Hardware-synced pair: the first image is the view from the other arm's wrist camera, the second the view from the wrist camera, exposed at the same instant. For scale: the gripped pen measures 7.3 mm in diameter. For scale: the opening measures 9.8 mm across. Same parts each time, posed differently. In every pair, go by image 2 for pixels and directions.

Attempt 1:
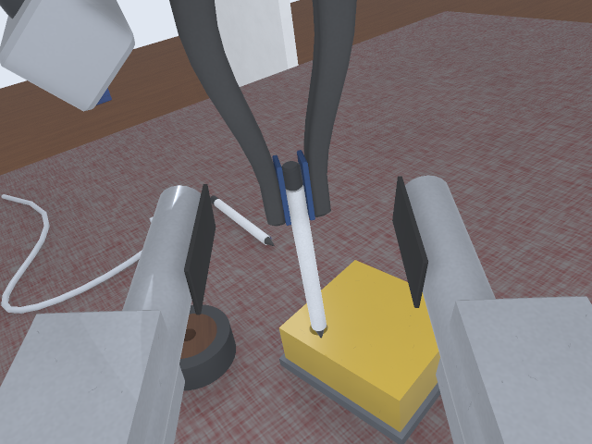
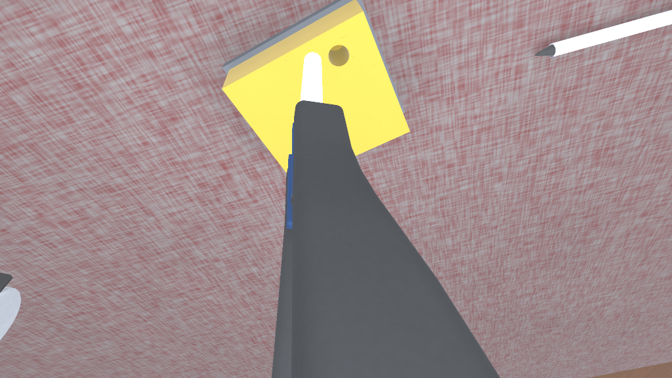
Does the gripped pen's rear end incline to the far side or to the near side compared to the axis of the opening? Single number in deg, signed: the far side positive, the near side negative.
-3
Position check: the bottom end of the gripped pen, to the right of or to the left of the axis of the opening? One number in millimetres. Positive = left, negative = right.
11
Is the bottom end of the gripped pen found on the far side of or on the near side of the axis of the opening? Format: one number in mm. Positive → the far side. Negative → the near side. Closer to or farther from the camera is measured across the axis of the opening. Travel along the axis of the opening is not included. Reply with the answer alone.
-5
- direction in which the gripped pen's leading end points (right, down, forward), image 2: [-0.04, -0.63, 0.78]

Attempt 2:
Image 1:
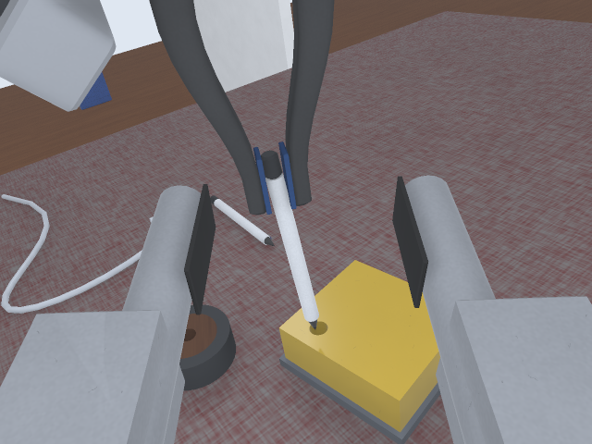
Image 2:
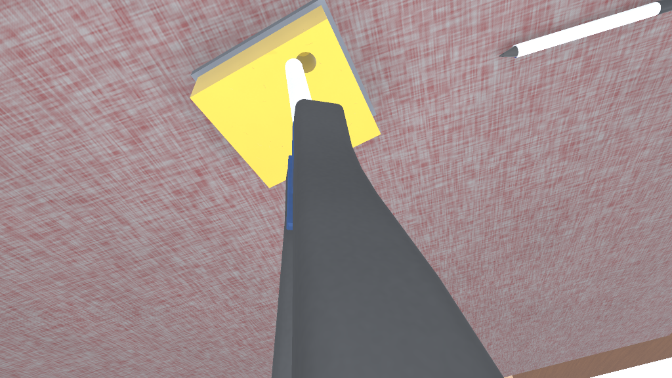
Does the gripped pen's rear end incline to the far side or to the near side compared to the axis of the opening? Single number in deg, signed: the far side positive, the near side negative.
-4
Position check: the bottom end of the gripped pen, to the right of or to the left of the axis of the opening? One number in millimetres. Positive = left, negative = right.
6
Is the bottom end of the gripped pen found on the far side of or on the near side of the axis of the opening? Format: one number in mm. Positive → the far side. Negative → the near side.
-4
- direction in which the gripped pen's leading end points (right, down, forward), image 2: [-0.16, -0.60, 0.78]

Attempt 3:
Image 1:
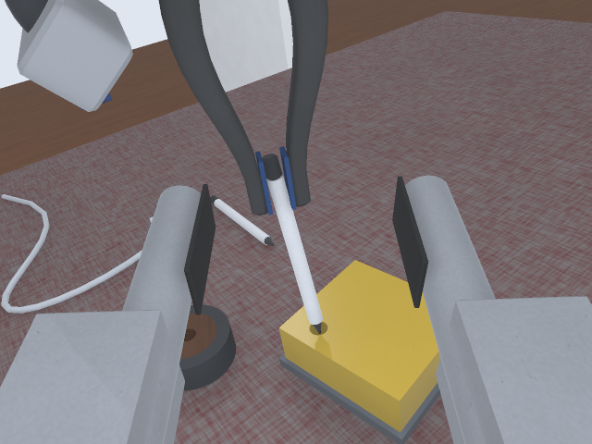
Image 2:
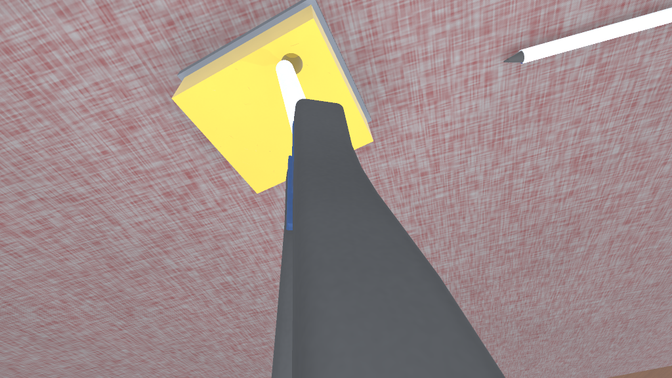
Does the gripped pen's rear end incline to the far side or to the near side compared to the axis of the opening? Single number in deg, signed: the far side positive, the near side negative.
-5
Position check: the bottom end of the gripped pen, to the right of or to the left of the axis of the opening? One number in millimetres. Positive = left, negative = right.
4
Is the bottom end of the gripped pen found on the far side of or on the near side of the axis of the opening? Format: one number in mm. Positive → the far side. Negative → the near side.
0
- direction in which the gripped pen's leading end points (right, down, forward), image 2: [-0.22, -0.59, 0.78]

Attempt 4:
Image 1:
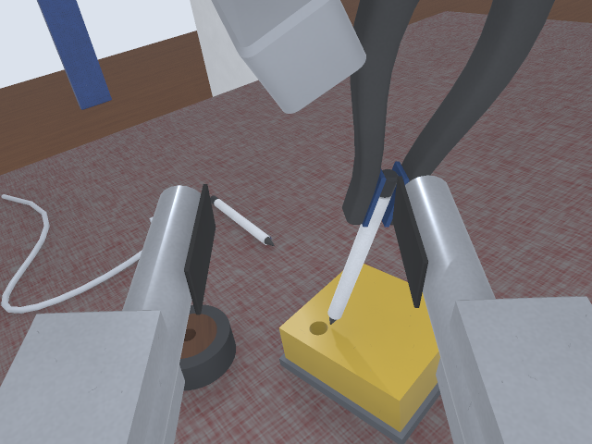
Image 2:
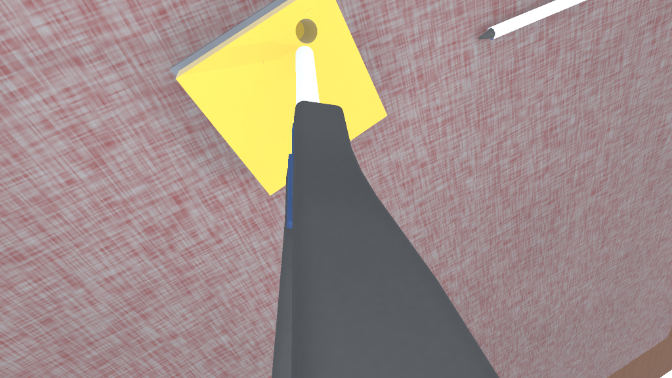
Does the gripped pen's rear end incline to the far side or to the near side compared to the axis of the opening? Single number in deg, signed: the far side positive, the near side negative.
-12
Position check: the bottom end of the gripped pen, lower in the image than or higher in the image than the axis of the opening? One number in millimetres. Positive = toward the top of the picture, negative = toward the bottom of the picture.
-6
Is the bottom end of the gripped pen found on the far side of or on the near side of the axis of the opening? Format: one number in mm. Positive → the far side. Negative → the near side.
-1
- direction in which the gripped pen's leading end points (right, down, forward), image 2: [-0.09, -0.65, 0.75]
